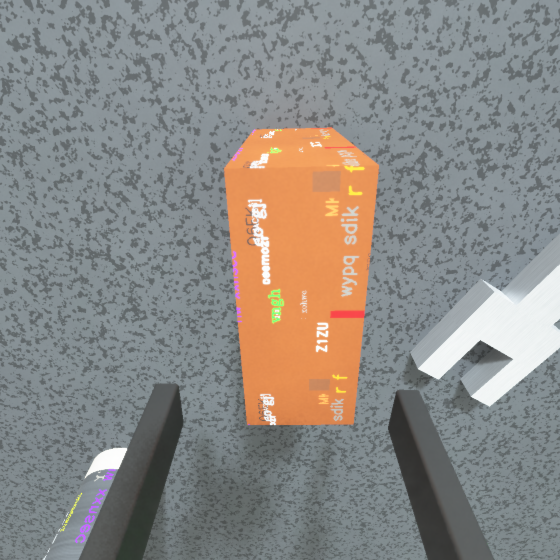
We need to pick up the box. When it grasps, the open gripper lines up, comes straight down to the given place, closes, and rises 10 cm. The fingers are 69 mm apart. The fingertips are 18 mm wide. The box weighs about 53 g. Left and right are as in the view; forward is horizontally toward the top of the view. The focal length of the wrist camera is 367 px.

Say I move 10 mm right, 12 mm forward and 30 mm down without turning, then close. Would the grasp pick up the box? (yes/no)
yes
